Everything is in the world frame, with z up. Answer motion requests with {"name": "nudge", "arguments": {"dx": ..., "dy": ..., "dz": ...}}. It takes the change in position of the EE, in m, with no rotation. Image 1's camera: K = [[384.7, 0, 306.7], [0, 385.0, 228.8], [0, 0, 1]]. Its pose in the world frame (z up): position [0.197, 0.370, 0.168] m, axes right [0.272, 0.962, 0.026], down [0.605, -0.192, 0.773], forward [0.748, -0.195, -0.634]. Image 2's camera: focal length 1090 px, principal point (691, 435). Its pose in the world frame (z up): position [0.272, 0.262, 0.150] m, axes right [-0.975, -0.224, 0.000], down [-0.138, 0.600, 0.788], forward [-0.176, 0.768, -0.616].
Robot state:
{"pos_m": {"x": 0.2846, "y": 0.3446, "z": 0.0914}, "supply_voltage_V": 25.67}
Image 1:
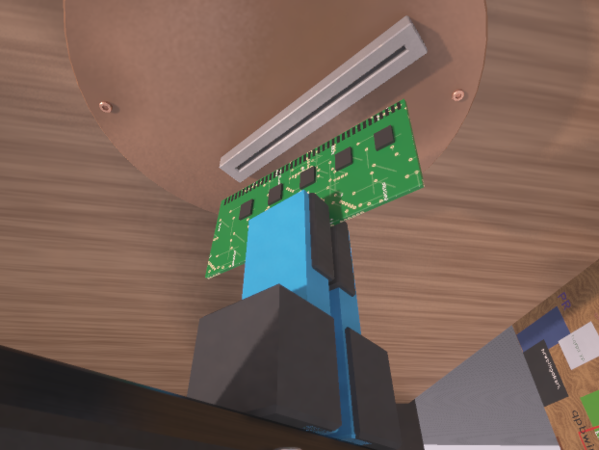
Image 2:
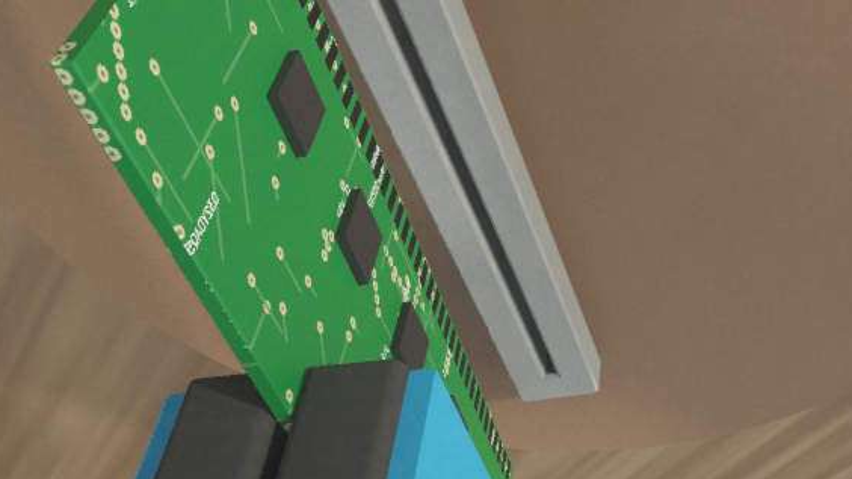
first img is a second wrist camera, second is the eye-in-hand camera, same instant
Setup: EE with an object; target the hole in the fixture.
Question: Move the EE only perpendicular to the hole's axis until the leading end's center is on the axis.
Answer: {"name": "nudge", "arguments": {"dx": -0.0029, "dy": 0.0050, "dz": 0.0000}}
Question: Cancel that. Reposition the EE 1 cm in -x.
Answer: {"name": "nudge", "arguments": {"dx": -0.0100, "dy": 0.0000, "dz": 0.0000}}
